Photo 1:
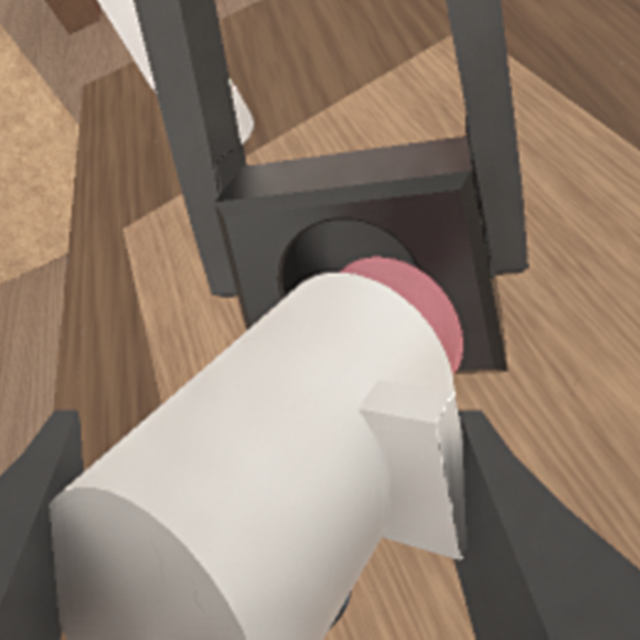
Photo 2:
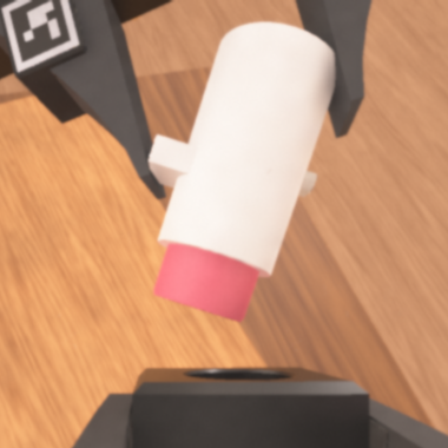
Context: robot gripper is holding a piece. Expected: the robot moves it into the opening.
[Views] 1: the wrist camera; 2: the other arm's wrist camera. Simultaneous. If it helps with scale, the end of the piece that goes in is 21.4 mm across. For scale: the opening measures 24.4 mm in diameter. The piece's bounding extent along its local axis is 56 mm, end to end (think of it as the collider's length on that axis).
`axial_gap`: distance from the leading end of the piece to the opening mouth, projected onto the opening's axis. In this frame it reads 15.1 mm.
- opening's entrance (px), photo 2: (238, 373)
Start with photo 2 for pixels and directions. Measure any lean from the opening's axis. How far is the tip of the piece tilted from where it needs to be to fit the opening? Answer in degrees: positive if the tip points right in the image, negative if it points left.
-18°
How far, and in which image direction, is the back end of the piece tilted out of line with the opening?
18° to the right
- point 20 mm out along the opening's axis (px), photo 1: (329, 354)
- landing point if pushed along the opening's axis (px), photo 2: (197, 374)
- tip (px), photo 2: (196, 308)
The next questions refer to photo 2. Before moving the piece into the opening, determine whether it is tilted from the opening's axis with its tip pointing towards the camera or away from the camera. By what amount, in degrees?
away, 1 degree
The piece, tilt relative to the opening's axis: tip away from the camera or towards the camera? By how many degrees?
away, 1 degree
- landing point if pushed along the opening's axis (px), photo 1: (402, 273)
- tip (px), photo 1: (395, 322)
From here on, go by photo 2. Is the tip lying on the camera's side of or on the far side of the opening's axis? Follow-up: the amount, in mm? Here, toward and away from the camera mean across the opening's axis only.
camera's side, 3 mm
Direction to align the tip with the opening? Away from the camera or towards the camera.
away
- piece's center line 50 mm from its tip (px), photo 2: (268, 89)
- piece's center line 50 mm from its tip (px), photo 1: (181, 578)
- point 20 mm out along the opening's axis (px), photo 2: (237, 287)
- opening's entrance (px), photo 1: (349, 286)
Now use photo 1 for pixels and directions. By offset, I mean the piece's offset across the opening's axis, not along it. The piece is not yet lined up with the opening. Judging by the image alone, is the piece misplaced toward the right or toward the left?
Toward the right
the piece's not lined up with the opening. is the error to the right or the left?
to the right
